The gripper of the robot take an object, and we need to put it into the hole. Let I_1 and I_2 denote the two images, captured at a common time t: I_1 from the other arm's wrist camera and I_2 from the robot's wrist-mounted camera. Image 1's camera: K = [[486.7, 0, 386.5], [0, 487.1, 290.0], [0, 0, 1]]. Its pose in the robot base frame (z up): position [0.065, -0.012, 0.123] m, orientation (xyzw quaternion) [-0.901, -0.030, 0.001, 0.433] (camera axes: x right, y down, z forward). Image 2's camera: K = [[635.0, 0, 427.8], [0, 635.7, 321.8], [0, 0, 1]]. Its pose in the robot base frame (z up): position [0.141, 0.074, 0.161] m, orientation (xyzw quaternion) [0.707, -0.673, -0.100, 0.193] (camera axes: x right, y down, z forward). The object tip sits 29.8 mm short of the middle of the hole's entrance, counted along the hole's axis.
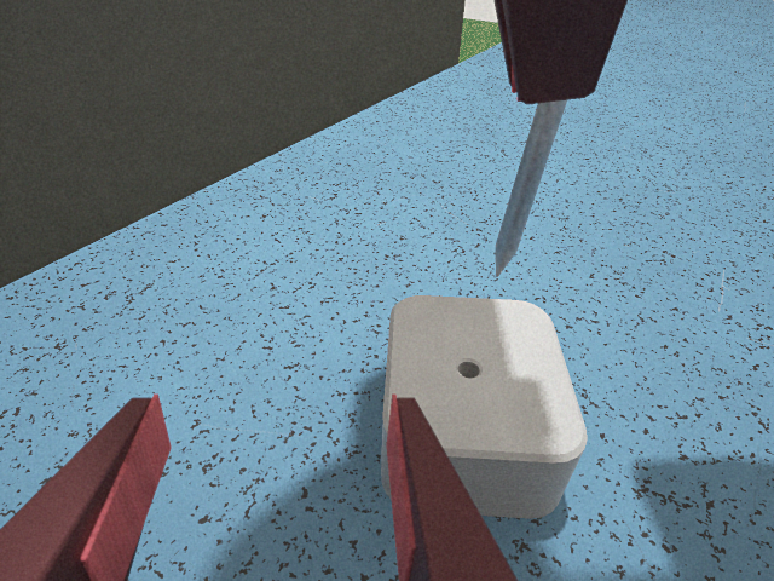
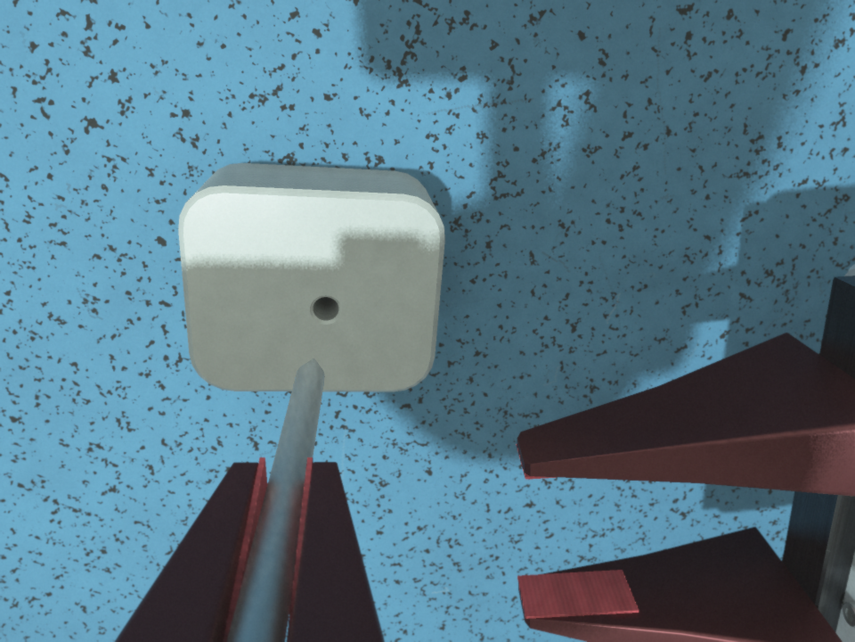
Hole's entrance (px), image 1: [469, 368]
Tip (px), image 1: [497, 275]
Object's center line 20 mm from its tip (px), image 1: [522, 196]
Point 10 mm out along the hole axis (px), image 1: [474, 341]
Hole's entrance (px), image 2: [325, 310]
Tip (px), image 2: [313, 360]
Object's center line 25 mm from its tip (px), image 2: [300, 425]
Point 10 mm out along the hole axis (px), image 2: [324, 328]
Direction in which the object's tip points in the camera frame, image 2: [-0.09, -0.32, 0.94]
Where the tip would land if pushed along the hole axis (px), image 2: [319, 298]
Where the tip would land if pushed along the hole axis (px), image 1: [479, 364]
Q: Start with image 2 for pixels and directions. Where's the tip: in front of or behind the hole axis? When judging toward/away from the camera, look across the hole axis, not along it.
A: In front
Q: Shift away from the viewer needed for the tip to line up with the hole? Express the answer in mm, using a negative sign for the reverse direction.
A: 2.6
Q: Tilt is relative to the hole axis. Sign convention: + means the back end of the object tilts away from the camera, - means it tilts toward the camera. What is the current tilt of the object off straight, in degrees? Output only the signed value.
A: -5
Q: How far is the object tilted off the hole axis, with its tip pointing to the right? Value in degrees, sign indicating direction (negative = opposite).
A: 2
